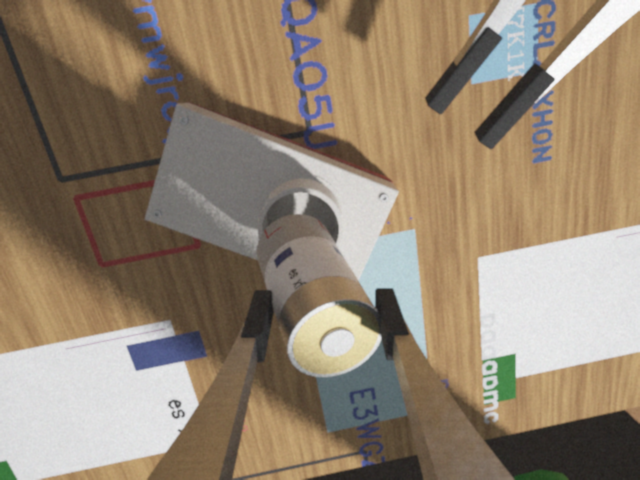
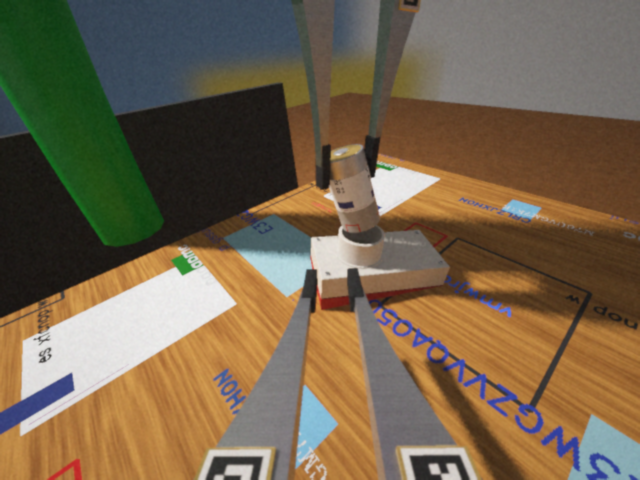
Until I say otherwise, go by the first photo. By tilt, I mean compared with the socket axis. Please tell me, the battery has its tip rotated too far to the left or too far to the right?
Too far to the left.

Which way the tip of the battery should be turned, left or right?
It should be turned to the right.

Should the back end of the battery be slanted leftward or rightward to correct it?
It should be slanted leftward.

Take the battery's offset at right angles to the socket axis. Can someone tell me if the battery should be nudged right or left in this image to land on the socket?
It should be nudged right.

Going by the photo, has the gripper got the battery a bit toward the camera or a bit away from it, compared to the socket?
A bit away from the camera, 6 mm.

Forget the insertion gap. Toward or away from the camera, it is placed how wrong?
Too far away from the camera

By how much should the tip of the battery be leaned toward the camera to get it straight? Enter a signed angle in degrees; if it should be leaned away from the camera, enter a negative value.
-10°

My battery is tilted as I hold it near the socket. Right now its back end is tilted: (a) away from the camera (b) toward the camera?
a
